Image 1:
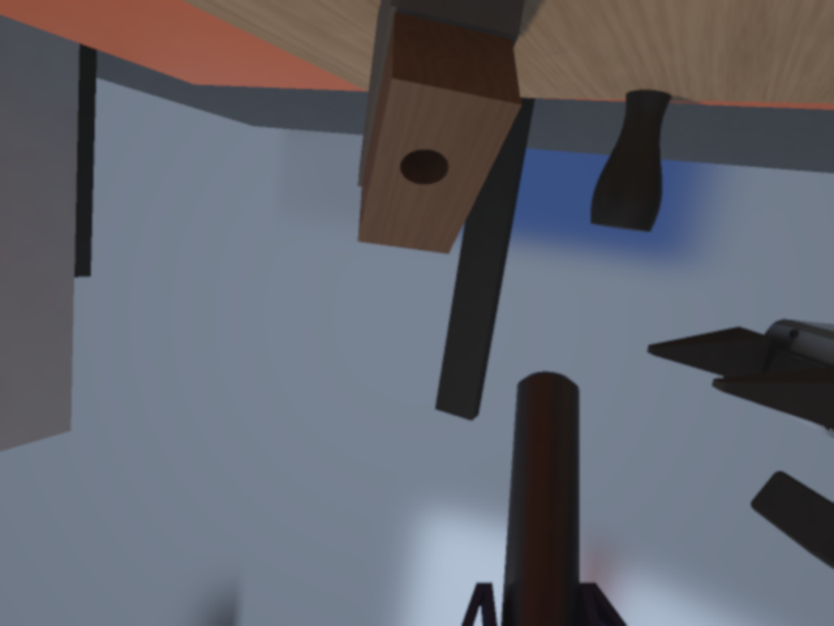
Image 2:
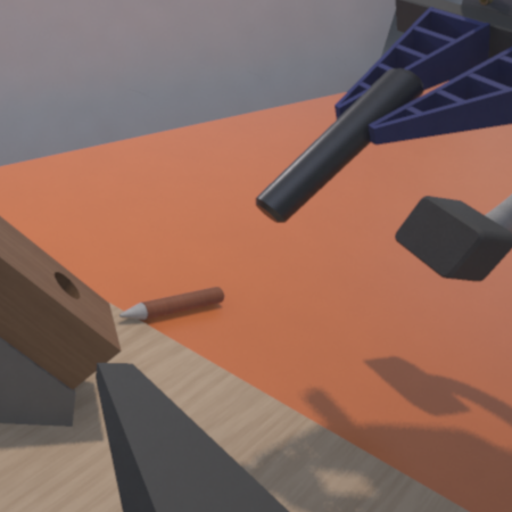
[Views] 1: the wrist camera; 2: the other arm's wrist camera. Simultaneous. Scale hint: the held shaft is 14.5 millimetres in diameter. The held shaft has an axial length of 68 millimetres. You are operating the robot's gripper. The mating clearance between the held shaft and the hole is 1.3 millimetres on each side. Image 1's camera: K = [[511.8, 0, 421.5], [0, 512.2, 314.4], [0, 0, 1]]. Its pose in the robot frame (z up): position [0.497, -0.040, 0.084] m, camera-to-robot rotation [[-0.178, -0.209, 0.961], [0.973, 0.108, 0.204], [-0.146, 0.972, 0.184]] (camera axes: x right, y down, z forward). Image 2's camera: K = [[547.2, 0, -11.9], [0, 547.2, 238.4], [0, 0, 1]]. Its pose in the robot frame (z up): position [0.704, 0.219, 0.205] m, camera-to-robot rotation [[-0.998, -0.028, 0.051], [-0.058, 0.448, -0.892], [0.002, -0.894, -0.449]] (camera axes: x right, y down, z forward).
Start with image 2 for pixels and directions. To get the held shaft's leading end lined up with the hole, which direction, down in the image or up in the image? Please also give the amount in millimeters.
Up, 32 mm

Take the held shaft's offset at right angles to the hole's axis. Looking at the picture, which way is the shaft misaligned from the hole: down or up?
Down

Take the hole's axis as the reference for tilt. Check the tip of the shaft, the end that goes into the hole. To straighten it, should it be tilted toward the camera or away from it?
Away from it

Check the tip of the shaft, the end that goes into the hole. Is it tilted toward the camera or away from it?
Toward the camera

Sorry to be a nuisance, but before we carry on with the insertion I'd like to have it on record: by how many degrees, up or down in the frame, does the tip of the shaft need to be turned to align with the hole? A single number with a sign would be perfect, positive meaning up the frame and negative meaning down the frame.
+4°

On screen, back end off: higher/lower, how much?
Higher, 4°

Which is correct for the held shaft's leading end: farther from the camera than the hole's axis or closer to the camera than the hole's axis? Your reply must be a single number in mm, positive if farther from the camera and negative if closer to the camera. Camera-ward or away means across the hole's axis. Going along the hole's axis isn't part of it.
-10

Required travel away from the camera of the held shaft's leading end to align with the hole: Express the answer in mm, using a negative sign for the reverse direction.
10
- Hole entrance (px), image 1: x=424, y=167
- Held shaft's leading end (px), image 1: x=548, y=381
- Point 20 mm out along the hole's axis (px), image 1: x=424, y=212
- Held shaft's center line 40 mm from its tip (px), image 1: x=541, y=564
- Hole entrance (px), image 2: x=67, y=285
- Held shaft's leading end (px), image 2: x=266, y=213
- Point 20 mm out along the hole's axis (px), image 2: x=97, y=258
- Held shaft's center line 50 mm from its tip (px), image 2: x=369, y=116
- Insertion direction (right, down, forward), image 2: [-0.64, 0.67, 0.38]
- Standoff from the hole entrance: 86 mm
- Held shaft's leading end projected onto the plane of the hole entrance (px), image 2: x=108, y=343
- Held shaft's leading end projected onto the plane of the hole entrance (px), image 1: x=515, y=128

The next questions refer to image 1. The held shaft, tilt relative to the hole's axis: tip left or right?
Right
